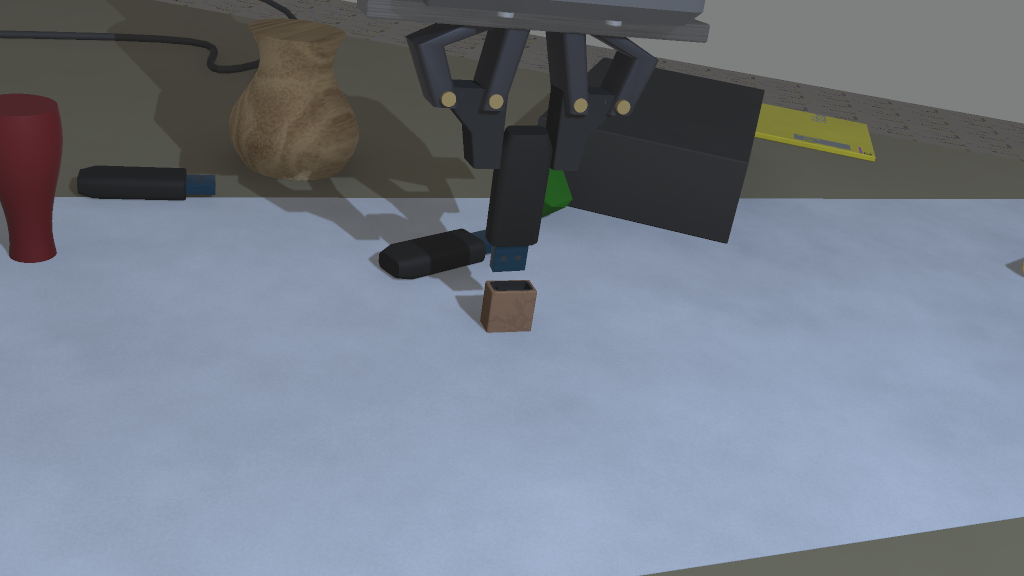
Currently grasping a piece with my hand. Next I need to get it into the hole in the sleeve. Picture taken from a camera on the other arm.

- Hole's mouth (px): [511, 285]
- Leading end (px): [507, 268]
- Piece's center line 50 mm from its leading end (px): [525, 139]
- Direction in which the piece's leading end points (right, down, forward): [-0.13, 0.82, 0.56]
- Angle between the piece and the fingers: 11 deg
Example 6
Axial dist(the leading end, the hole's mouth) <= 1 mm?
No
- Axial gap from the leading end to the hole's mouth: 4.2 mm
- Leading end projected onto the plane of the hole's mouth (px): [505, 278]
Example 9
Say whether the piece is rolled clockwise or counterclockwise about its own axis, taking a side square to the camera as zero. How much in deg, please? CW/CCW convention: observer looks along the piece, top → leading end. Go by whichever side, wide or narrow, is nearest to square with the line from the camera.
Counterclockwise, 21 deg
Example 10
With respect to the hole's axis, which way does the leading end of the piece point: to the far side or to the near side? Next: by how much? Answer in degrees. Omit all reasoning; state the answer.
Far side, 7 deg
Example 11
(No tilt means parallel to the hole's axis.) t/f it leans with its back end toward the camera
true
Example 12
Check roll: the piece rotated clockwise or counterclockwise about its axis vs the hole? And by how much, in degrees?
0 deg
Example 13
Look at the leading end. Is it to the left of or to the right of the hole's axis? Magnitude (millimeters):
Left, 2.4 mm
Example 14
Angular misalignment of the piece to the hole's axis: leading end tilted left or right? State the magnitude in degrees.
0 deg
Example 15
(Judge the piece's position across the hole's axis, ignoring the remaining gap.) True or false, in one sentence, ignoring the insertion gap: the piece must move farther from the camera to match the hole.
False, it must not move farther from the camera.
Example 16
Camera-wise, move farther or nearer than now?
Nearer
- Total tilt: 7 deg
